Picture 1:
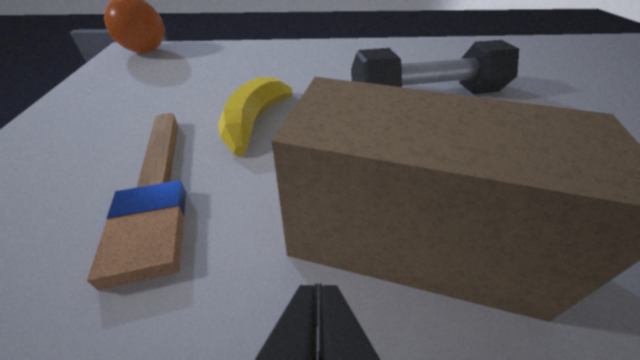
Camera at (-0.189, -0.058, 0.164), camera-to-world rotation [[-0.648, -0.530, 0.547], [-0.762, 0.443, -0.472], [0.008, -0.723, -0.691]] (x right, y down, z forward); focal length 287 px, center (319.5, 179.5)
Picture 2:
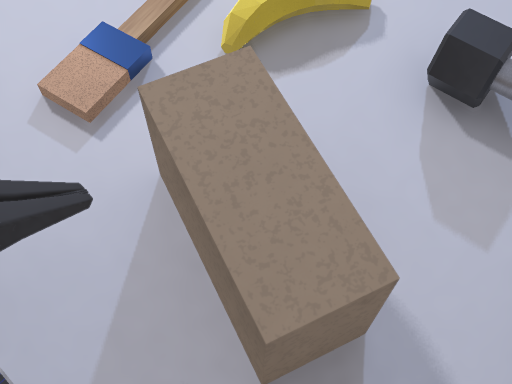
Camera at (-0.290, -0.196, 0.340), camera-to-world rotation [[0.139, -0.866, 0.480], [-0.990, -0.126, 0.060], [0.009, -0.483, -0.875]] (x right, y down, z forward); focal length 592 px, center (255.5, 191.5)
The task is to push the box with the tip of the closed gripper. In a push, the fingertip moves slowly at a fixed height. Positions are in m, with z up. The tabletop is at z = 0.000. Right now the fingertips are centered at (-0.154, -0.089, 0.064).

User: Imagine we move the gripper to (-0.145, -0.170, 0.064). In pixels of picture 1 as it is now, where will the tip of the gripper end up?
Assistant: (429, 179)

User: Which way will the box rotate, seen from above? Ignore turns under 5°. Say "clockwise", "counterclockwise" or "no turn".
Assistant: no turn

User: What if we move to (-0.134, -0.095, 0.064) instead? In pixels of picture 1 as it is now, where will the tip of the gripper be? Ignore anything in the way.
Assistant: (298, 245)

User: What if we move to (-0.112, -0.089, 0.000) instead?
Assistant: (271, 287)
